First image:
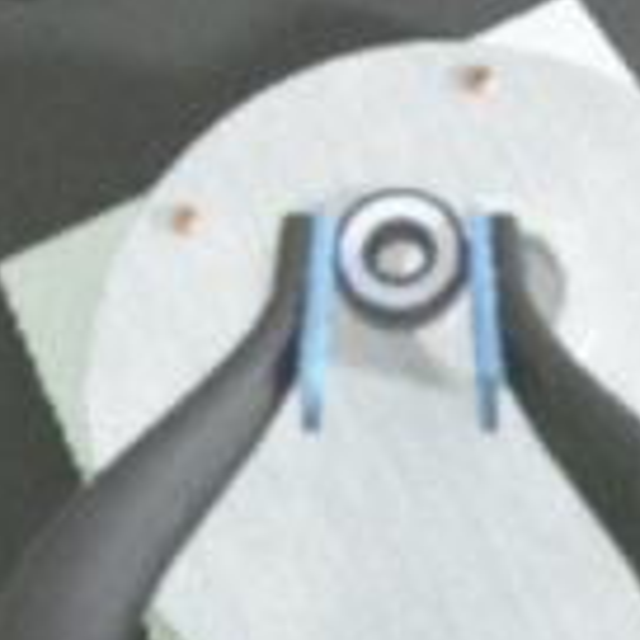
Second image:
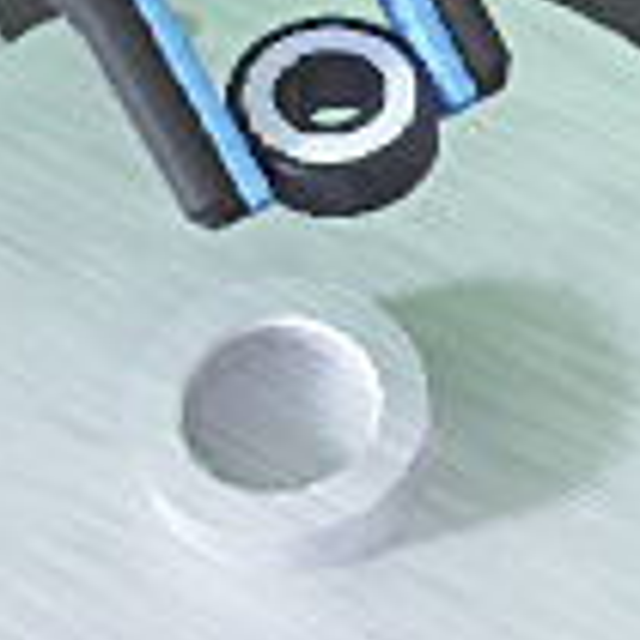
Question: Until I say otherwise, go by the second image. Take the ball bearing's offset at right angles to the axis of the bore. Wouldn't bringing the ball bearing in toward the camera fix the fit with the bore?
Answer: Yes
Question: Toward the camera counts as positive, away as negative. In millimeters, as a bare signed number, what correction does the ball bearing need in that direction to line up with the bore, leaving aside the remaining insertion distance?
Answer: 10.7
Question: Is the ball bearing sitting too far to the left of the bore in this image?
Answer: No
